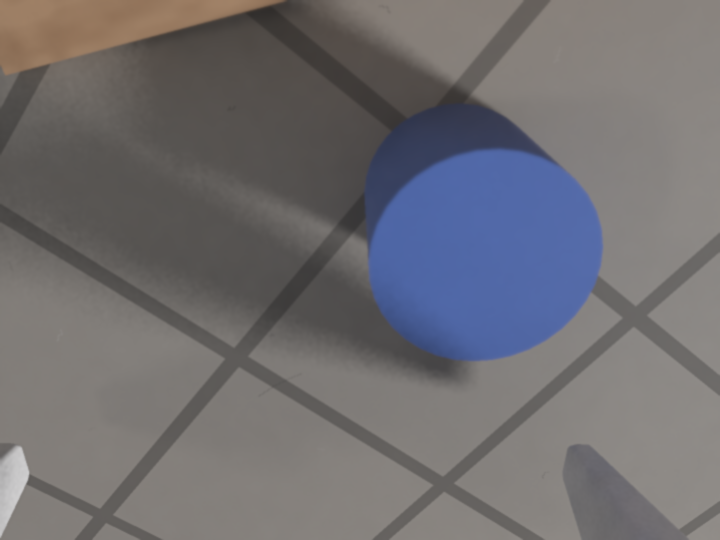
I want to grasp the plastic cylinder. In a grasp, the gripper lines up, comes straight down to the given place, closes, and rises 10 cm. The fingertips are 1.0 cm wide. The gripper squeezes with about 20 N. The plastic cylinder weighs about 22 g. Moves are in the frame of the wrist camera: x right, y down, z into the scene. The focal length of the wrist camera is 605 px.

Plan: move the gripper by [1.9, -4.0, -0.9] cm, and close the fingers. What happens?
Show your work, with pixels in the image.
Open fingertips: [106, 249] and [686, 253]
Their height above the table: 0.6 cm
Way in: clear.
The fingers overlap it by 2.4 cm from their tips.
Width at the pads: 3.1 cm
Once gripped, the pads press on it about 5° from head-on.
Weight: about 22 g
Center of mass: [466, 223], 0.9 cm horizontally from the middle of where it's gripped
The pads can hold that.
Answer: It's held firmly, and lifts cleanly.

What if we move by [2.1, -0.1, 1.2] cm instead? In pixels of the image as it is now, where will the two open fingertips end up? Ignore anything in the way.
[153, 435] and [642, 436]
